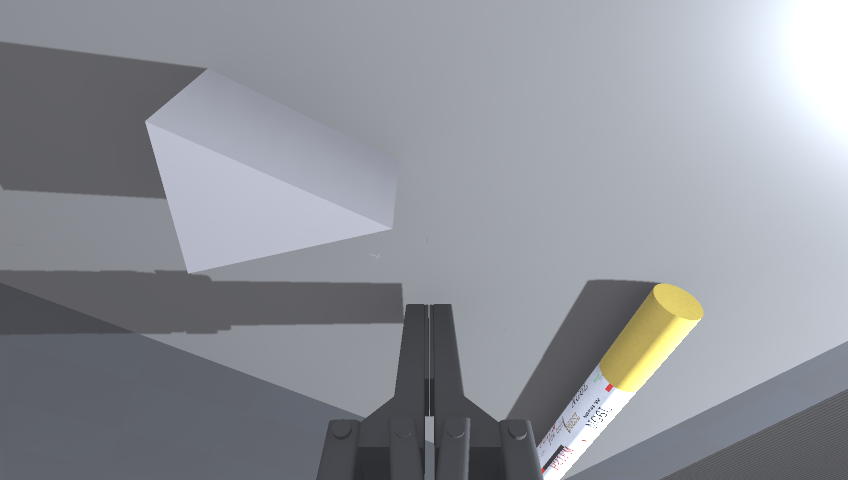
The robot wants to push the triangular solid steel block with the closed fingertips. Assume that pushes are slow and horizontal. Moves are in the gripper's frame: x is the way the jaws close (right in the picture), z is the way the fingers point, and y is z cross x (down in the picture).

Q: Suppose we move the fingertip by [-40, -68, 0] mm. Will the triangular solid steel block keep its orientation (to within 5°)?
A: No

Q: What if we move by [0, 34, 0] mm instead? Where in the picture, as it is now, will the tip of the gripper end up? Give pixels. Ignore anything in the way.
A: [429, 383]
